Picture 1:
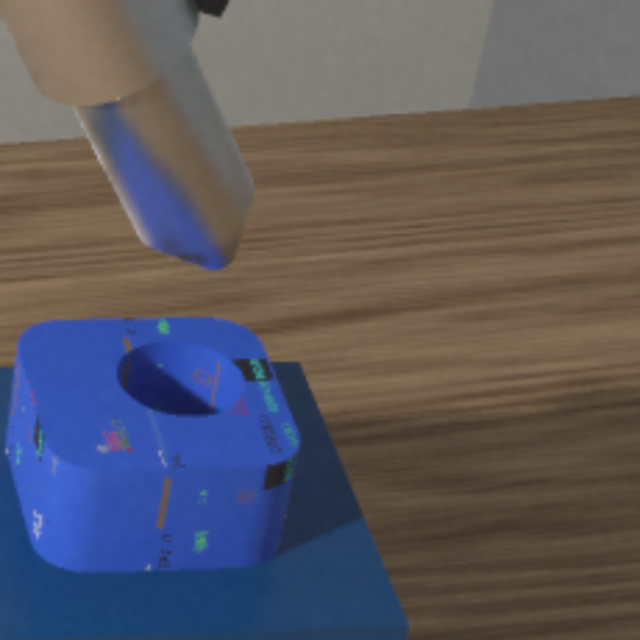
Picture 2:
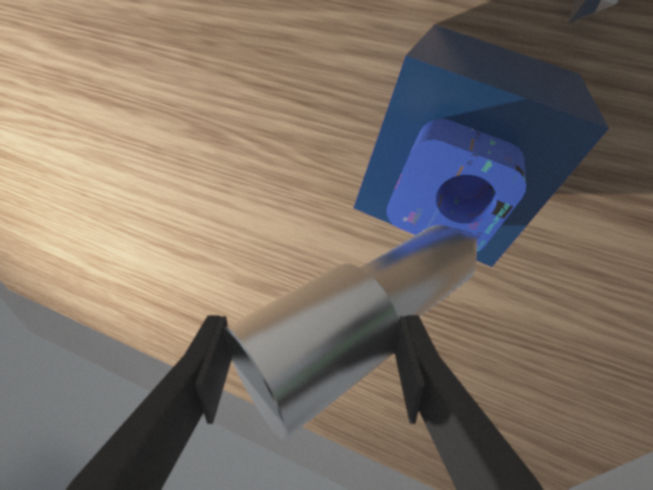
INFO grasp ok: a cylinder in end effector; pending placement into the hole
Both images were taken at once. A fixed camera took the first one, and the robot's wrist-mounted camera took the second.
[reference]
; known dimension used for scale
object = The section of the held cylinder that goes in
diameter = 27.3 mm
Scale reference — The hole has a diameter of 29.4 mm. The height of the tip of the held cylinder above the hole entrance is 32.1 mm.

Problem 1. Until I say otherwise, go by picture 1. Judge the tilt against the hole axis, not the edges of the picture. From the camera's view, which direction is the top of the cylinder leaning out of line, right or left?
Left
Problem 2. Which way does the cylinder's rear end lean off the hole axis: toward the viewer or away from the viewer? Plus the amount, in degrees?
15 degrees toward
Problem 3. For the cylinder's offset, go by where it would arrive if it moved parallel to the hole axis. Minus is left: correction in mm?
-3.8 mm
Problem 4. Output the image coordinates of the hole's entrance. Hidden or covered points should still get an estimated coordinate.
(180, 378)
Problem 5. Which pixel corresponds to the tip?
(218, 256)
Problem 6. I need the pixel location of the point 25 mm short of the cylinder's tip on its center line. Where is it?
(180, 177)
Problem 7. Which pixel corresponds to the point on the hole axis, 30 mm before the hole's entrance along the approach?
(199, 266)
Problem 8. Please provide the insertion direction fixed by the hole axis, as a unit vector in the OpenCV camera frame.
[-0.07, 0.75, 0.66]
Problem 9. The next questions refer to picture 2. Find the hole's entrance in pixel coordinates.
(465, 200)
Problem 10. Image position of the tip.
(468, 239)
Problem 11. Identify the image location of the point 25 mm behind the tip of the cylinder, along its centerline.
(433, 263)
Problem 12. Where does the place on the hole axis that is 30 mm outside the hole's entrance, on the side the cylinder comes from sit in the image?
(459, 234)
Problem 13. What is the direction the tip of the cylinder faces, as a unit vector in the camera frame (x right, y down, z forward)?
[0.78, -0.39, 0.48]
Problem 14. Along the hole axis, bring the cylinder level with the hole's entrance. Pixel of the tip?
(473, 202)
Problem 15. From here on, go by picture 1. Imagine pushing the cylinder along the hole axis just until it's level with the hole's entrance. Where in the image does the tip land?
(198, 376)
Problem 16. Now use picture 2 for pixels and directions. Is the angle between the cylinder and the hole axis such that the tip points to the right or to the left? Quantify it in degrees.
29 degrees right
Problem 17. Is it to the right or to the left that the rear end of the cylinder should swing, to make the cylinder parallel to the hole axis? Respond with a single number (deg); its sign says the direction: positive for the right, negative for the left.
29
